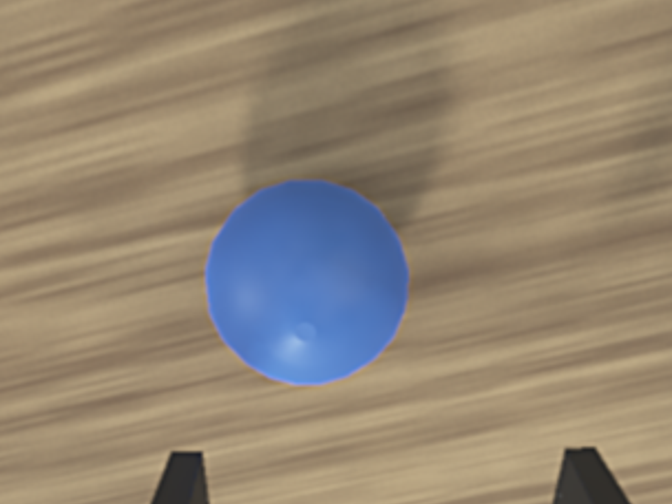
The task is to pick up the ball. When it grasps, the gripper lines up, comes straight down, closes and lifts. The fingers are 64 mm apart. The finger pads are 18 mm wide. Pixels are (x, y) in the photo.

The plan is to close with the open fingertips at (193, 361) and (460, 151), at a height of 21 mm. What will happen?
It's held firmly, and lifts cleanly.
